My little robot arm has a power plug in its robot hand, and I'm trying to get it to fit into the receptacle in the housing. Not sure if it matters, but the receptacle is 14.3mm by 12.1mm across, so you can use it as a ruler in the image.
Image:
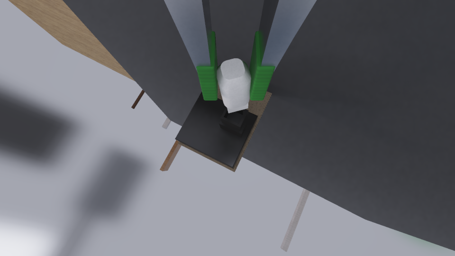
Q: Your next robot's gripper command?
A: Twist the power plug 40° clockwise, as seen from its back end. Shift the power plug 0.002 m to the left and 0.001 m further from the camera. Then push it straight in.
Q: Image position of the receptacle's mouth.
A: x=234, y=114
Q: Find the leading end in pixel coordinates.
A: x=236, y=103
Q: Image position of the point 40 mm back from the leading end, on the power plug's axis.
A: x=233, y=74
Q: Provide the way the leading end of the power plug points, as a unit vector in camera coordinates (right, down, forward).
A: [0.08, 0.24, 0.97]
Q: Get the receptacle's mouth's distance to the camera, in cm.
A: 16.8 cm
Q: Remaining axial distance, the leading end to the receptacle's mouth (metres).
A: Can't tell exactly from this far: roughly 0.013 to 0.031 m. A closer look would settle it.
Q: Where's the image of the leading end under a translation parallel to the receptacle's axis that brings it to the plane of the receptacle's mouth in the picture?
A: x=237, y=115
